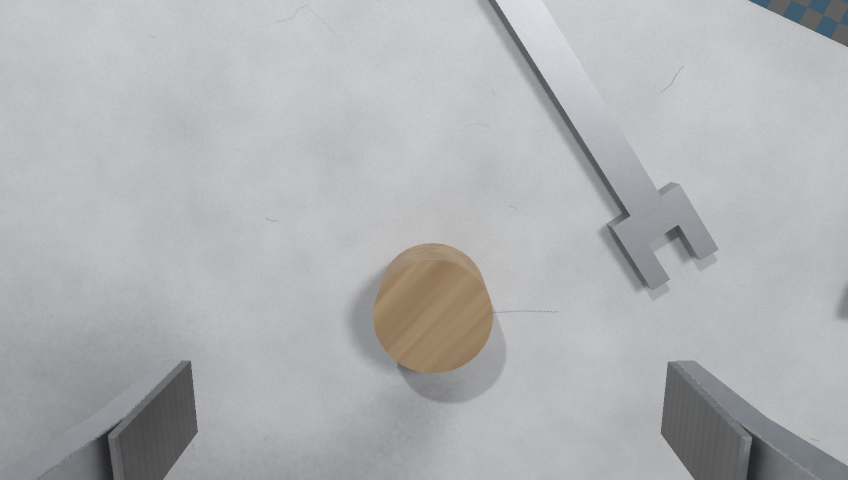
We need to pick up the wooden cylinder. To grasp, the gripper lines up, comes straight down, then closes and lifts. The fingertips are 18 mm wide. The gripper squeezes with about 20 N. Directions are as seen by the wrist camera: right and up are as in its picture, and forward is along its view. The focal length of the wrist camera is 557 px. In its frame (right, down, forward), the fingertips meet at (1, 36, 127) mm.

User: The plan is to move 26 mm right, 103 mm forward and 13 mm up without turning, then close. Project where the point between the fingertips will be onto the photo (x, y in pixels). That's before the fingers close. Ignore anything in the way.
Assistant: (490, 295)

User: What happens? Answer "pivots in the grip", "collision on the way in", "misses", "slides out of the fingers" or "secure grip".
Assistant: secure grip

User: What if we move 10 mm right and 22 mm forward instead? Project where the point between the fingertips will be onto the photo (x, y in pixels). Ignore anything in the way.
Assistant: (465, 373)
